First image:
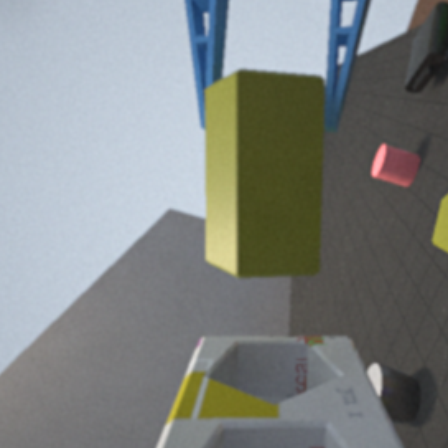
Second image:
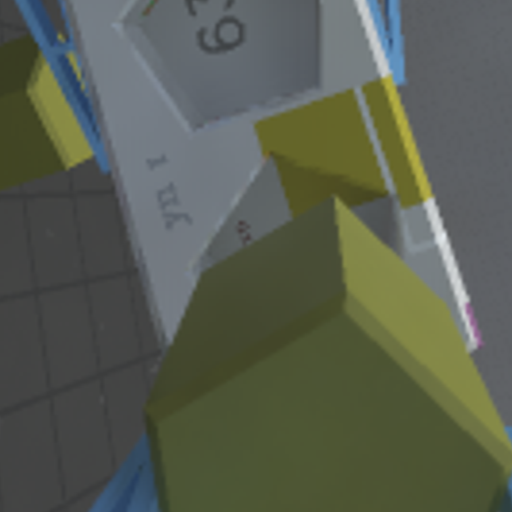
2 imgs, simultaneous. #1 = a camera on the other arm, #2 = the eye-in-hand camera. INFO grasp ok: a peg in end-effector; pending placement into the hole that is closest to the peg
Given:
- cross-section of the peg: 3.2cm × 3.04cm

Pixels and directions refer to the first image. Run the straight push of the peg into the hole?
No. Swing the peg's rear end 2.2 deg to the near side, pivoting on its leading end. Roll it 25.5 deg counterclockwise, as seen from its rear end. Shift the peg 1.8 mm right and 2.0 mm to the near side. Then guide it straight in.
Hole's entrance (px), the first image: (273, 364)
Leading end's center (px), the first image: (268, 266)
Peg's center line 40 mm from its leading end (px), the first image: (270, 109)
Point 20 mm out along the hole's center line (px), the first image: (274, 292)
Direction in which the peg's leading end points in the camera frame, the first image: [-0.02, 0.99, 0.13]
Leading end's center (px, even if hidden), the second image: (318, 327)
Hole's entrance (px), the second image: (304, 270)
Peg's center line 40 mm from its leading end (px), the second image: (322, 473)
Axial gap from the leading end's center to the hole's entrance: 26.5 mm
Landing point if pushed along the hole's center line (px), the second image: (319, 279)
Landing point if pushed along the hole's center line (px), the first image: (267, 360)
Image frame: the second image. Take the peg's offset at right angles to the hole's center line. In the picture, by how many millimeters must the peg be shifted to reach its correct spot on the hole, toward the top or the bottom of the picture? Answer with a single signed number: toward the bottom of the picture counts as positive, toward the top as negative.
-1.3 mm
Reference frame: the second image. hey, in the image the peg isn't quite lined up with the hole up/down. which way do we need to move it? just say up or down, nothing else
up
